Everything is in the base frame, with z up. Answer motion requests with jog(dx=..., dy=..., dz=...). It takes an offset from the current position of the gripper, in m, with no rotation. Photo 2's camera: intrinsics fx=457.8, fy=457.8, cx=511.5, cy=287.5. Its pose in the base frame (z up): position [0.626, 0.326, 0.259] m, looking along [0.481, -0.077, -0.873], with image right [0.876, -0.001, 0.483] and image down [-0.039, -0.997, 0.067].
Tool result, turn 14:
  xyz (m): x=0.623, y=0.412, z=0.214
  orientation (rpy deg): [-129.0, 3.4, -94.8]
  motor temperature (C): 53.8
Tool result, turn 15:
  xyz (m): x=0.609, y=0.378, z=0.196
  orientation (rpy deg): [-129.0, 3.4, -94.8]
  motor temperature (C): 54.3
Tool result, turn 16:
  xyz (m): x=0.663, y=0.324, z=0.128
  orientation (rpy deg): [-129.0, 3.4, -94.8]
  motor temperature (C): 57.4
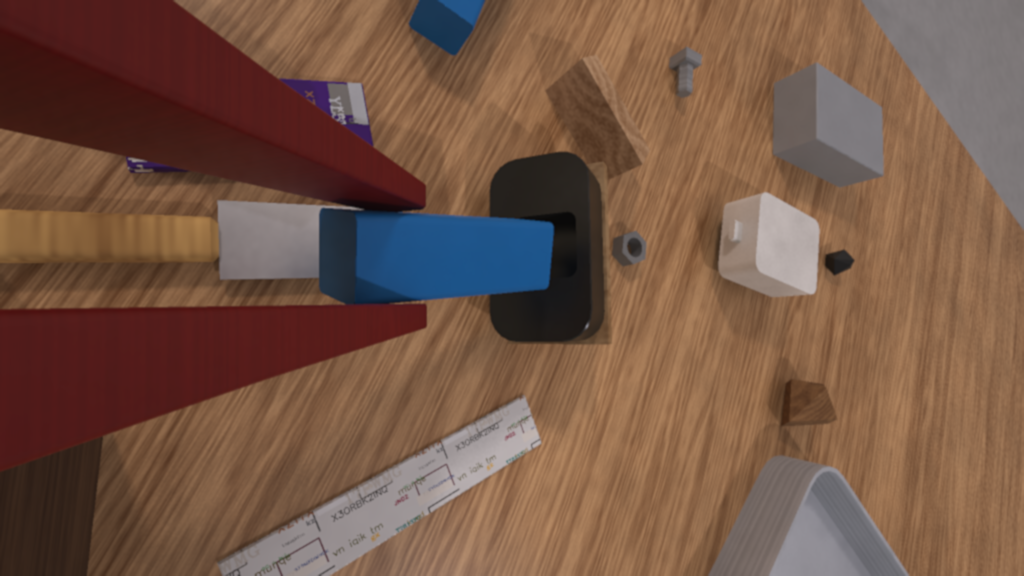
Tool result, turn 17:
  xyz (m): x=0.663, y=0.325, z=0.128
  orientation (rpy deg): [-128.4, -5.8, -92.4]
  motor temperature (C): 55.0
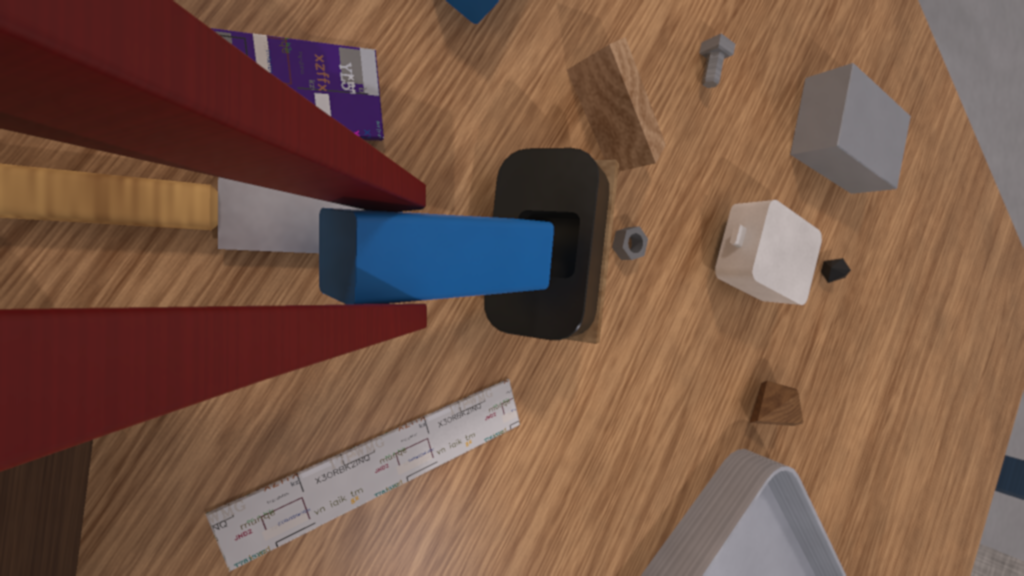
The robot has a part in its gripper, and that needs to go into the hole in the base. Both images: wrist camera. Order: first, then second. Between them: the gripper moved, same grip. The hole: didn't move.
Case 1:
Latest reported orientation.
[-128.4, -5.8, -92.4]
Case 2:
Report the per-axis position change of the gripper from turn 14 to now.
x=0.040, y=-0.087, z=-0.086
